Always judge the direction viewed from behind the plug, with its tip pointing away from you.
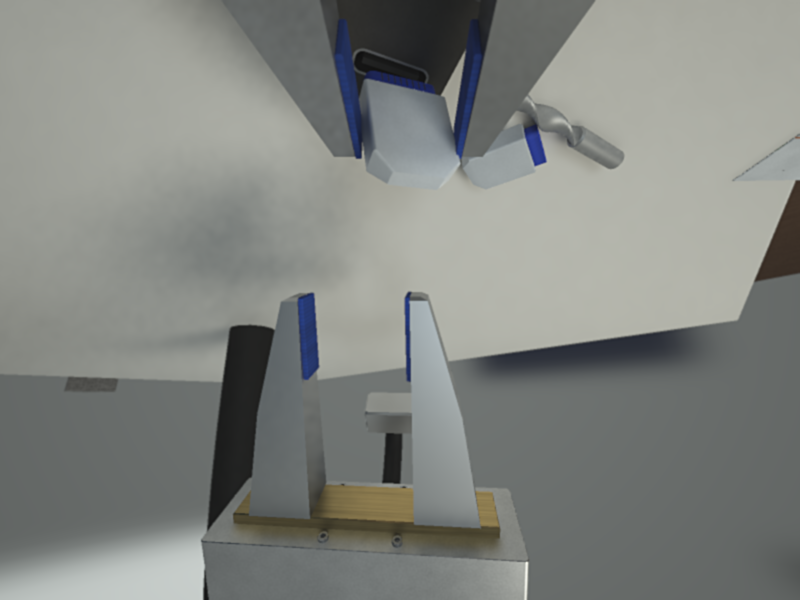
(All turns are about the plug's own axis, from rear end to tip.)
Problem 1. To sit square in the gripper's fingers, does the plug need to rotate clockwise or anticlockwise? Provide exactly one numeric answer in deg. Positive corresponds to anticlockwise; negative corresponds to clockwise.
+21
